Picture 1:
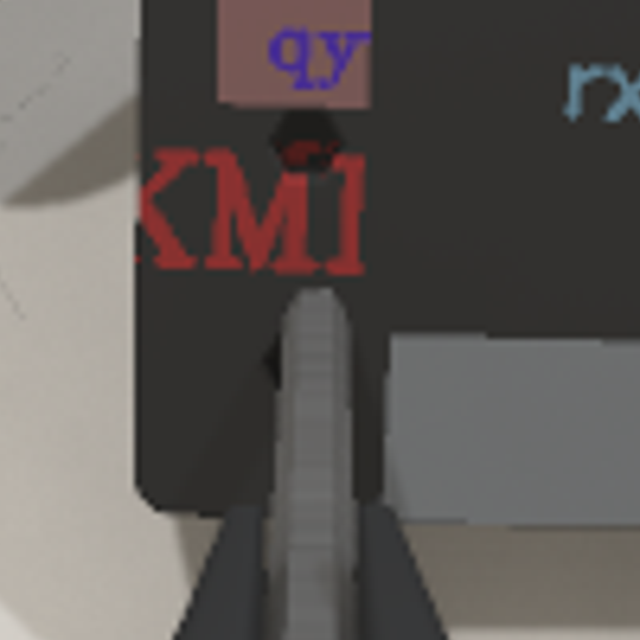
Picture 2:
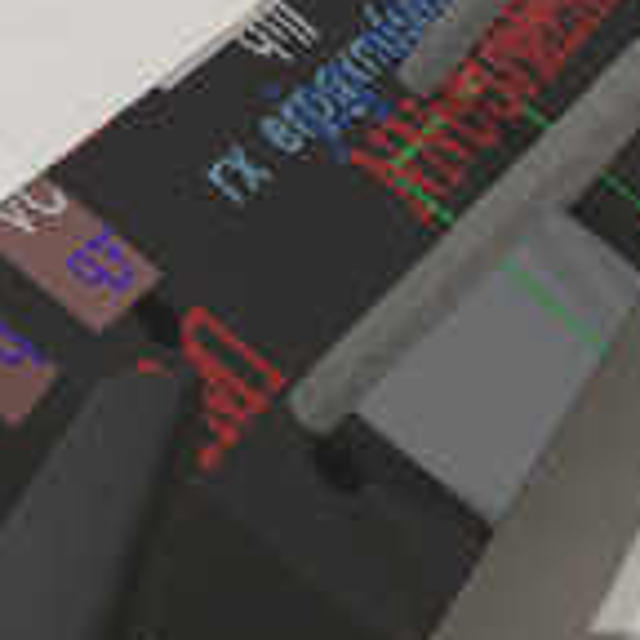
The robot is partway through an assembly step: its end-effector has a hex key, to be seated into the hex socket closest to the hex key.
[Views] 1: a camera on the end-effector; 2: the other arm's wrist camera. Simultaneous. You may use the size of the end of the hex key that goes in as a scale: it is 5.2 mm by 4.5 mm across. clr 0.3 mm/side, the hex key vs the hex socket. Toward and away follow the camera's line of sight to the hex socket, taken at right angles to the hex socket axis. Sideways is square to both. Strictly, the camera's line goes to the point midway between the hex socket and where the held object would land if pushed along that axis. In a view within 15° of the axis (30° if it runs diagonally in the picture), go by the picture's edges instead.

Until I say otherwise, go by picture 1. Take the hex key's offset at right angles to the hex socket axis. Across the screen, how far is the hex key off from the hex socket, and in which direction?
1.4 mm to the right
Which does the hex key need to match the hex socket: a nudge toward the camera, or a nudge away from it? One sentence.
It needs a nudge away from the camera.
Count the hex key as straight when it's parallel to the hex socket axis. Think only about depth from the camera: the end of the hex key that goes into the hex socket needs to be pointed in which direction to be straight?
Away from the camera
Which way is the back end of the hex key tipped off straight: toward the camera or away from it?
The back end is tipped away from the camera.
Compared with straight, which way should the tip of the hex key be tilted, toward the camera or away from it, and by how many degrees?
Away from the camera, 4°
